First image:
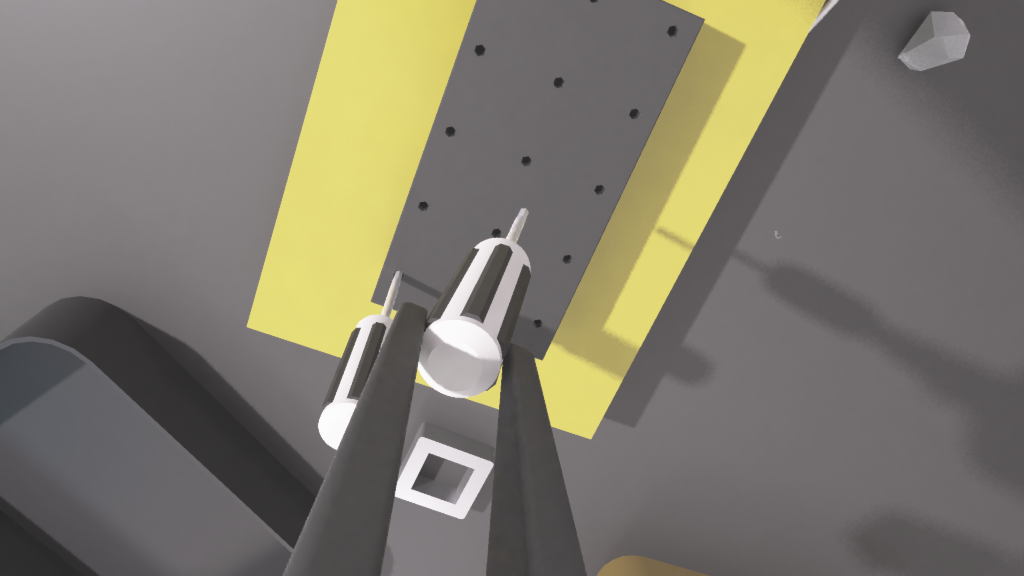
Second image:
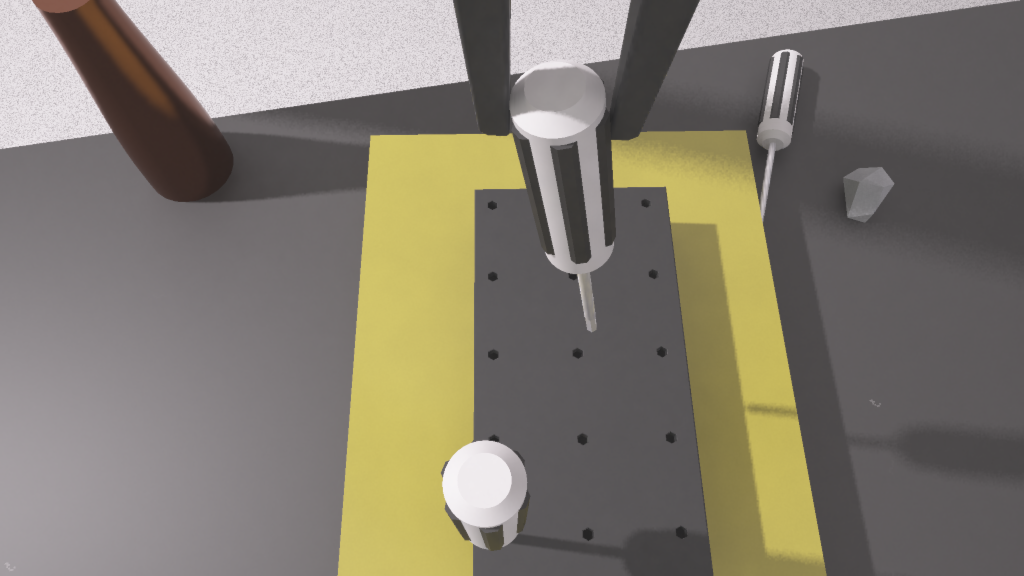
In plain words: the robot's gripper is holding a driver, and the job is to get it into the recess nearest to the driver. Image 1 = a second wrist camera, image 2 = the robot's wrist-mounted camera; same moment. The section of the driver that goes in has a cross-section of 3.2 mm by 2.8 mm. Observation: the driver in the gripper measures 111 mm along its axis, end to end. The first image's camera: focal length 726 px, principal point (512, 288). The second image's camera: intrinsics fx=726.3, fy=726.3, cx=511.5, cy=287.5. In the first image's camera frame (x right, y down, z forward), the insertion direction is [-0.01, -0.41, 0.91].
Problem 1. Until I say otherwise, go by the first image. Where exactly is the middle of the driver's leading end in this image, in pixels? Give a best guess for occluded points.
(524, 212)

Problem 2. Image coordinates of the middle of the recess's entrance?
(526, 161)

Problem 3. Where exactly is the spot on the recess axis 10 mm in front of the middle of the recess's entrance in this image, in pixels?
(527, 168)

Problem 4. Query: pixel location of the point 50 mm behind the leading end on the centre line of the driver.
(501, 261)

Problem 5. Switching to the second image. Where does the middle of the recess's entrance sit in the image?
(578, 353)

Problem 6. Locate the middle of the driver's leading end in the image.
(591, 327)

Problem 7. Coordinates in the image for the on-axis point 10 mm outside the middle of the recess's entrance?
(580, 343)

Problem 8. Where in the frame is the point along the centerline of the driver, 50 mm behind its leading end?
(580, 253)

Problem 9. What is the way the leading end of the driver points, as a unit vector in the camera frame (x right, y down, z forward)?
[0.15, 0.41, 0.90]

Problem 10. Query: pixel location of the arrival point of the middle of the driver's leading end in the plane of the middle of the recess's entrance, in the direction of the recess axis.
(579, 370)

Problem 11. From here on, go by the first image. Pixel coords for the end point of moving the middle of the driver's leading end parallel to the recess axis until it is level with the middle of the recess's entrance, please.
(520, 177)

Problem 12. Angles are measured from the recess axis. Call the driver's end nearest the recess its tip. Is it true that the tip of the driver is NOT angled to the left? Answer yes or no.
yes

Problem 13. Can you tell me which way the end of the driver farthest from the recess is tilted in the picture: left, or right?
Left

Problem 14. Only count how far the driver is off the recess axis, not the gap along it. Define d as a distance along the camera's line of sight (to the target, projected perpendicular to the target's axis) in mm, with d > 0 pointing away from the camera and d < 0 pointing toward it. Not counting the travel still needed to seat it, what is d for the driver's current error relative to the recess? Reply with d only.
5.7

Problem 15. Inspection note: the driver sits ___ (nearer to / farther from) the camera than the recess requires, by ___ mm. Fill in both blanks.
Farther from, 5.7 mm

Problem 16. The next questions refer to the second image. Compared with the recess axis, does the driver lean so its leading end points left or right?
Right

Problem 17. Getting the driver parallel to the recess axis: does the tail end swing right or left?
Right

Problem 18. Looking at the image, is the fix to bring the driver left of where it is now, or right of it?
The fix is to bring it left.

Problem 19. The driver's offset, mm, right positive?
2.2 mm
